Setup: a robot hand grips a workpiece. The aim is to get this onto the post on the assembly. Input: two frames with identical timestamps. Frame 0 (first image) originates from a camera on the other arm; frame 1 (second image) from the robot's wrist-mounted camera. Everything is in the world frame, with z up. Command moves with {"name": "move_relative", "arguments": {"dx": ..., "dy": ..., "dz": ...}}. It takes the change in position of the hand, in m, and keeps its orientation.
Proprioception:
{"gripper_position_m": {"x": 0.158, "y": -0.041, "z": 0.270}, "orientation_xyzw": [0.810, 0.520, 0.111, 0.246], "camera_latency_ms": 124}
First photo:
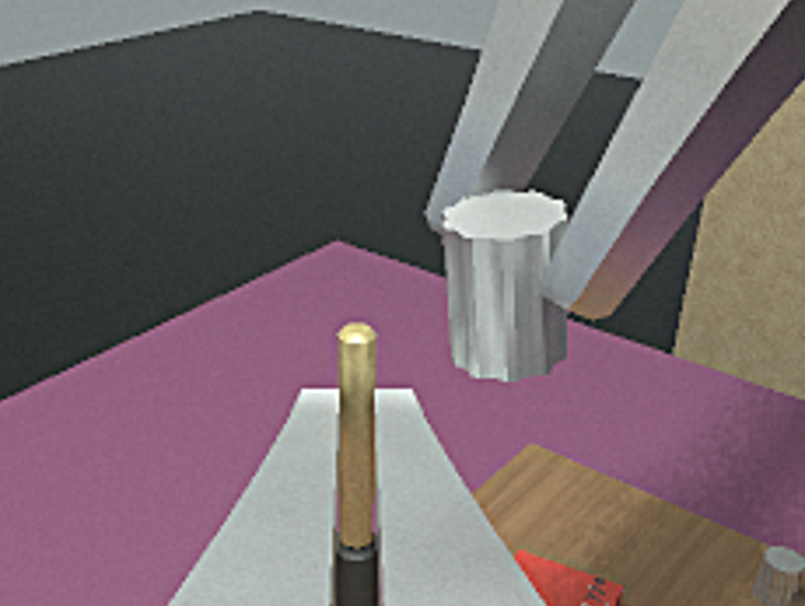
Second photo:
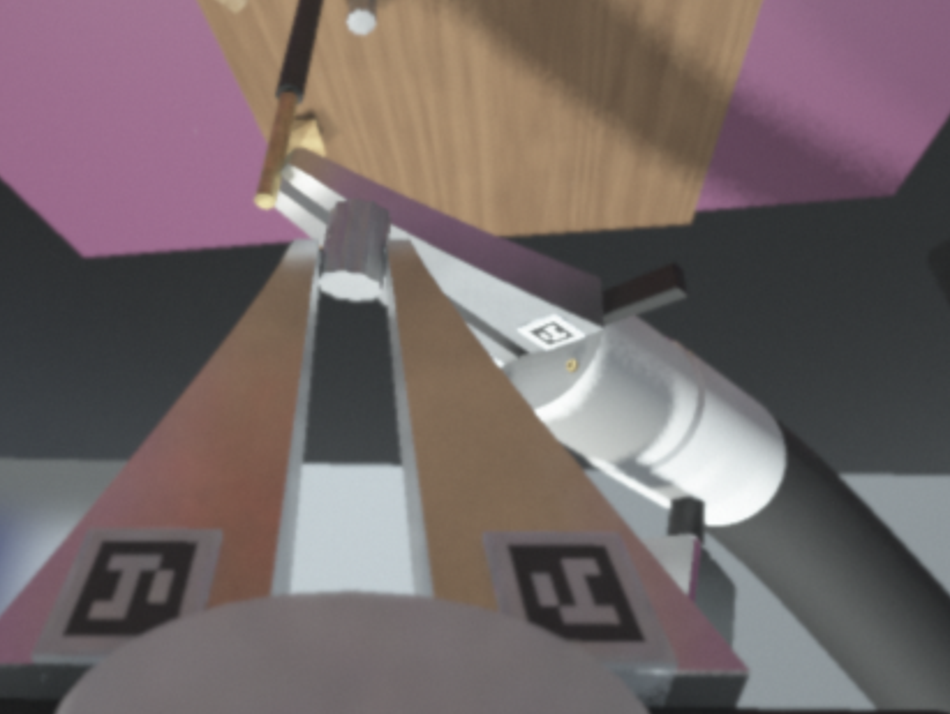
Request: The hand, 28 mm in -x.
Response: {"name": "move_relative", "arguments": {"dx": -0.028, "dy": 0.000, "dz": 0.000}}
